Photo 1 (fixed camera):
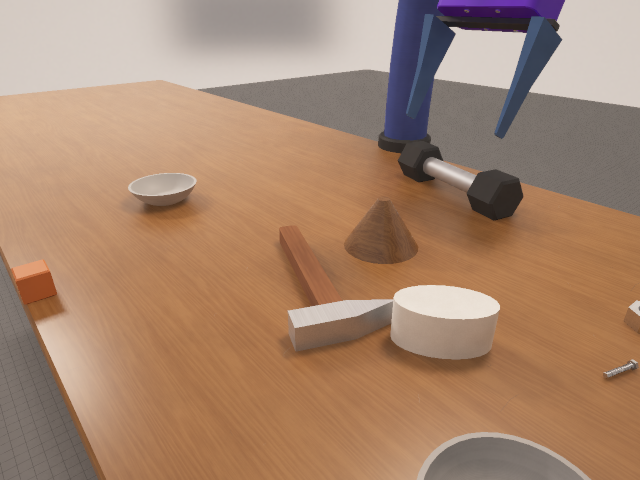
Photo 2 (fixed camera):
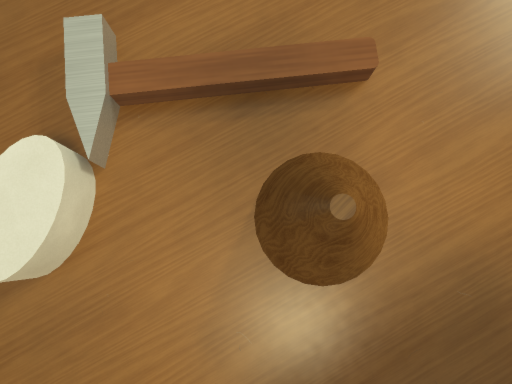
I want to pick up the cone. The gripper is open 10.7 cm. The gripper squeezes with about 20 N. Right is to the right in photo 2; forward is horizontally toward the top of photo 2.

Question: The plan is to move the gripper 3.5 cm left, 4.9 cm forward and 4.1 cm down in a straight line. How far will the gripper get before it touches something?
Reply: All the way
